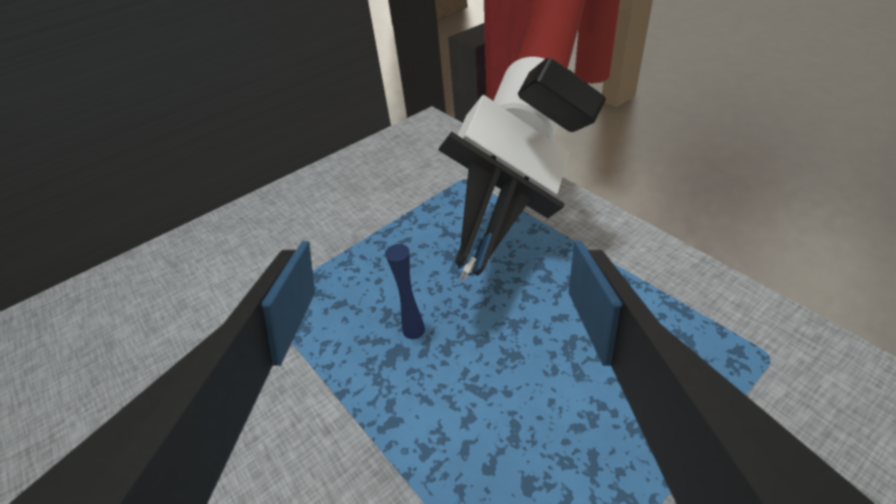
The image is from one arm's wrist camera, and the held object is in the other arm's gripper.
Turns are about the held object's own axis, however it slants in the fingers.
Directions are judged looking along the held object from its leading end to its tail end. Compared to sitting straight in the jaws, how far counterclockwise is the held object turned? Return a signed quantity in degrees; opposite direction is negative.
16

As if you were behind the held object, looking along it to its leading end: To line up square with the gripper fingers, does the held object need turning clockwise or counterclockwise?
Counterclockwise
